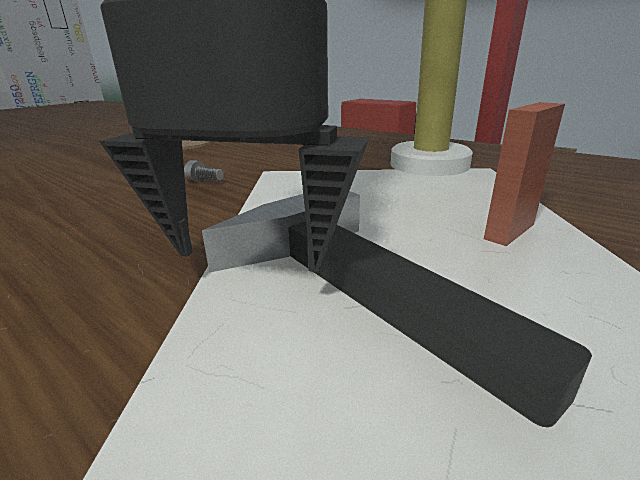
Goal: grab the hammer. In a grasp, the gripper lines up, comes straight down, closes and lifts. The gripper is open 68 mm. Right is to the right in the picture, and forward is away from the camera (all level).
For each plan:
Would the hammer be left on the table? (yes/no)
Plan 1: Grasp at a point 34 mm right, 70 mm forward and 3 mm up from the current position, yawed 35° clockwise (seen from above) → no
